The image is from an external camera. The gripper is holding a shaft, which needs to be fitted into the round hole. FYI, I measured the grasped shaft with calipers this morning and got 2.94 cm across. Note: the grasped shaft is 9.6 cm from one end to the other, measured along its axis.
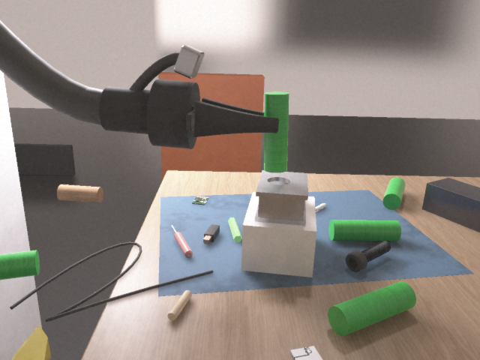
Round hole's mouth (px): (278, 180)
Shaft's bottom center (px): (275, 169)
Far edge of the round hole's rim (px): (278, 177)
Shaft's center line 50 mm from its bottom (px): (276, 131)
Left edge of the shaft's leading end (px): (264, 169)
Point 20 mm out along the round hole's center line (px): (279, 166)
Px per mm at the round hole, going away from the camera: 0.3
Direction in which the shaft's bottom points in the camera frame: [0.01, 0.95, 0.30]
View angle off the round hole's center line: 70.7 degrees
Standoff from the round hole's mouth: 15 mm
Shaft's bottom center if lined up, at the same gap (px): (279, 170)
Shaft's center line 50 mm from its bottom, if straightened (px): (277, 131)
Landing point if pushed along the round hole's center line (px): (274, 180)

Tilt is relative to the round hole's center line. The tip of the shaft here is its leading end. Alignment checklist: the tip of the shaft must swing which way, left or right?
left

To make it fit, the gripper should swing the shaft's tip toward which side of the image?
Left

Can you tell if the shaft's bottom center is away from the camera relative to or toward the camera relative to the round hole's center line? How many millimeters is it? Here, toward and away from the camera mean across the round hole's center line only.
Unclear from this view: probably between 11 mm toward and 6 mm away. I'd look again from closer, or from another side.
